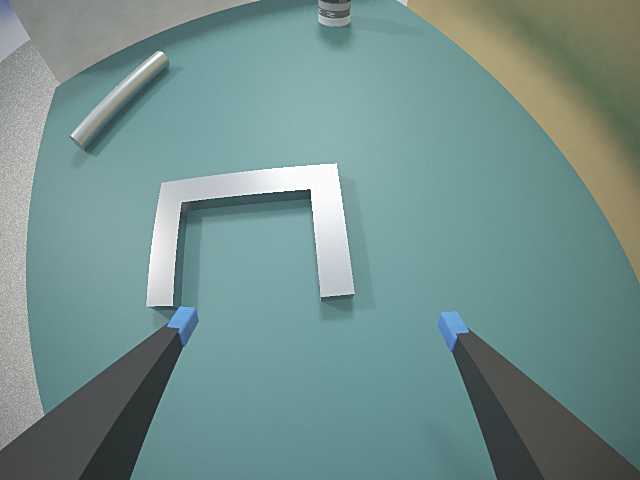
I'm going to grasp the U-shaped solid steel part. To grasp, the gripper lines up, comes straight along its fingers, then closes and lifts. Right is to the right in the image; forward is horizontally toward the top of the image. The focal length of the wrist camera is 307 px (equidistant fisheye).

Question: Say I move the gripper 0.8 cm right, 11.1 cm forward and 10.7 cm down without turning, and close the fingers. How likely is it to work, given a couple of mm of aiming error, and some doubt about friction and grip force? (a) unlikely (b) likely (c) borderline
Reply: c

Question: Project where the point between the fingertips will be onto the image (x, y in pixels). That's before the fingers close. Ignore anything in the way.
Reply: [328, 204]

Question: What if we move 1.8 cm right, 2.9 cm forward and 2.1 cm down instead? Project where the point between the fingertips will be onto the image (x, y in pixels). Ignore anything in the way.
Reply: [357, 265]

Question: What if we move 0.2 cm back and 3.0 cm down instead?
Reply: [318, 333]

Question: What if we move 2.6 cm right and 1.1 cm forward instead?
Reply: [385, 292]

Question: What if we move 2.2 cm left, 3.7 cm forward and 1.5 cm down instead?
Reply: [269, 244]
